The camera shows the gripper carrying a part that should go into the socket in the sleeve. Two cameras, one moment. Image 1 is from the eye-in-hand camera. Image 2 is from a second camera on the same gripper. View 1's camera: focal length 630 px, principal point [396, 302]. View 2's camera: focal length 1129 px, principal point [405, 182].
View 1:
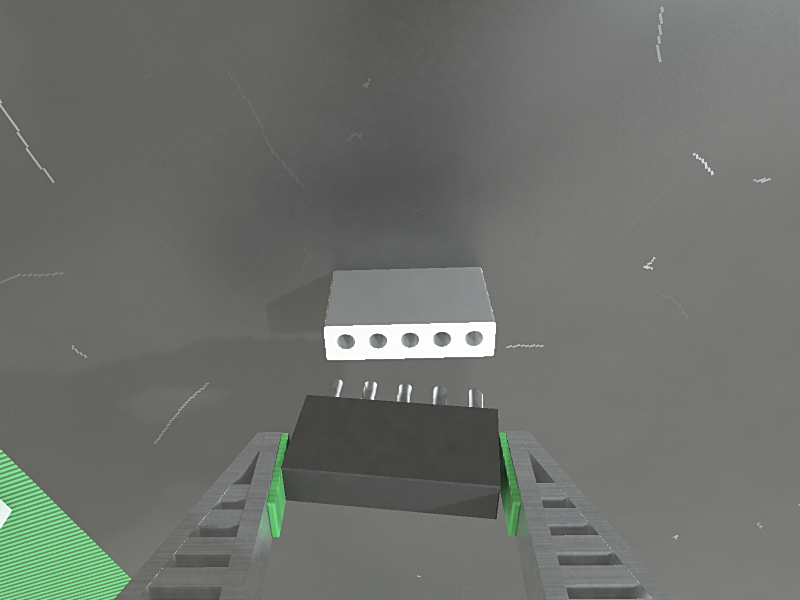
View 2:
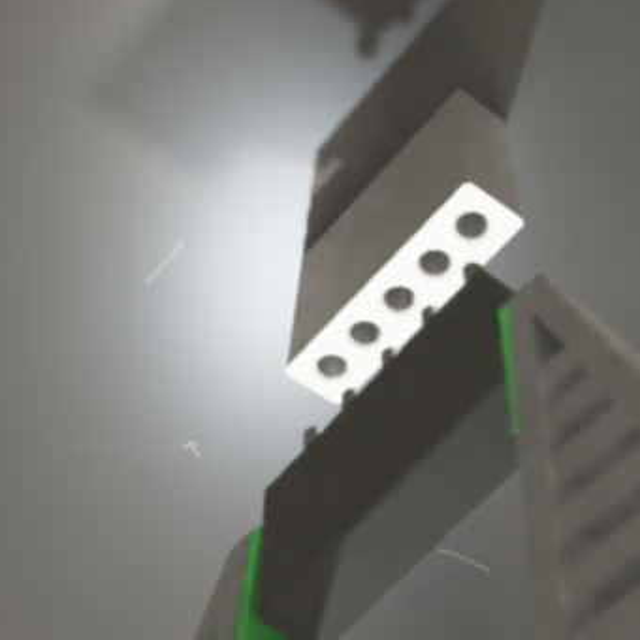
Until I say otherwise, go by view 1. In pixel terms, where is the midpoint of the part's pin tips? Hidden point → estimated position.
[405, 388]

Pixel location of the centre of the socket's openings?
[409, 341]

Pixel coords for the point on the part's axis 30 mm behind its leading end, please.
[389, 489]

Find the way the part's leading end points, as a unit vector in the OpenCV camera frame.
[0.11, -0.52, 0.84]

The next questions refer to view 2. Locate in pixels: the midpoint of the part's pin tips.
[391, 355]

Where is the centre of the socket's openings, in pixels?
[399, 300]

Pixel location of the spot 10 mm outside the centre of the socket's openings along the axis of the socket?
[398, 345]

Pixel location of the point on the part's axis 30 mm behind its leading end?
[408, 516]

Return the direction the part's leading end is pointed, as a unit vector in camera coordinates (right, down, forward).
[-0.07, -0.43, 0.90]

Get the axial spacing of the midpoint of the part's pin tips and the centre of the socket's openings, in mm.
15.5 mm

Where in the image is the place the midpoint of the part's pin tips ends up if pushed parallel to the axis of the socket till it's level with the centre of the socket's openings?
[392, 285]

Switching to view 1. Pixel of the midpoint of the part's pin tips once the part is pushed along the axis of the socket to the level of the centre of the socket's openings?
[404, 349]

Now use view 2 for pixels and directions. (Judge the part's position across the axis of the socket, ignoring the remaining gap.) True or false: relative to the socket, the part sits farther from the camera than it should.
False

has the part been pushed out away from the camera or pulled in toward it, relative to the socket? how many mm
pulled in toward the camera, 2.7 mm

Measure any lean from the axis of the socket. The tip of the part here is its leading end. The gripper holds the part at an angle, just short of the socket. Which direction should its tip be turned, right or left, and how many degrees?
Right, 4 degrees

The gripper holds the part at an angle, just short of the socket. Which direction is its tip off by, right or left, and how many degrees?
Left, 4 degrees

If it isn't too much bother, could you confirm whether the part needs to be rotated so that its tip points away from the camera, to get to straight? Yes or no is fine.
No

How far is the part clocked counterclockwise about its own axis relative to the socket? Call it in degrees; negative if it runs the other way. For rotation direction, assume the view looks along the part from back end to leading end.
-2

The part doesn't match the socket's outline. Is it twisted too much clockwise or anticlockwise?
clockwise

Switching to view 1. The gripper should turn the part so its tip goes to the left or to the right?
So the tip goes to the left.

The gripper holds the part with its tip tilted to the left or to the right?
The tip is tilted to the right.
